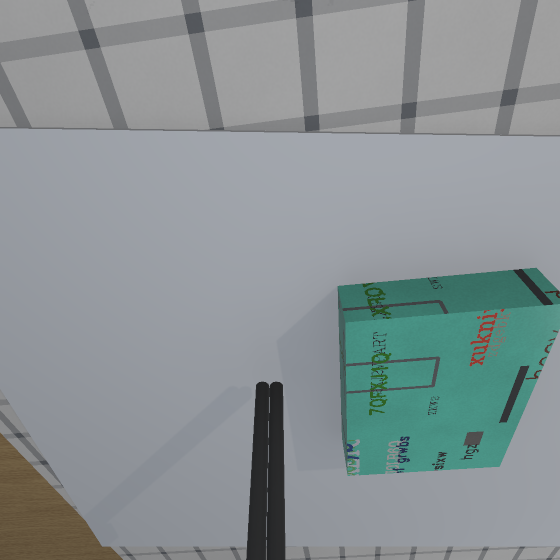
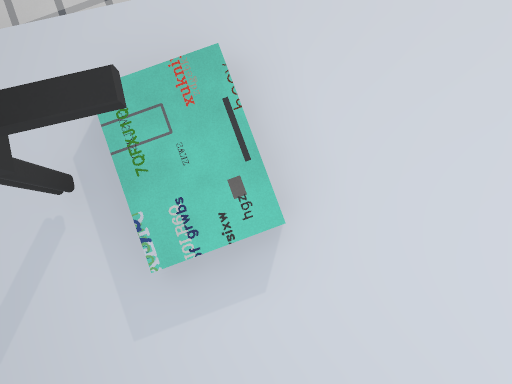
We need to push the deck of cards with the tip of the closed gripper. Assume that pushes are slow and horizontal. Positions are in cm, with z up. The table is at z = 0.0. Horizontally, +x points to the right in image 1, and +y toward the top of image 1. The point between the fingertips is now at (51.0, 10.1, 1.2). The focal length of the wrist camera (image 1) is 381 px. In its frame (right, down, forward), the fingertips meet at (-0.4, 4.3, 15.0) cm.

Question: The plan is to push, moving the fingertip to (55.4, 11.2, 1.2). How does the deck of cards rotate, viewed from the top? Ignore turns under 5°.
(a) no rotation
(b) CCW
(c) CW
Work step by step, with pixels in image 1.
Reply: The push goes from (269, 389) to (386, 368).
In image 1, it goes mostly right.
The center of mass is at (428, 387). Projected to the push's height, it's at (429, 391).
The push's line passes above the center of mass.
Pushing right, above the center of mass, turns it clockwise.
Answer: c

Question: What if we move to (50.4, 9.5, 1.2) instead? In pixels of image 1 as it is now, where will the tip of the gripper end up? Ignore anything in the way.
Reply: (255, 398)

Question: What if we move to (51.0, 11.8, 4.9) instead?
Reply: (266, 459)
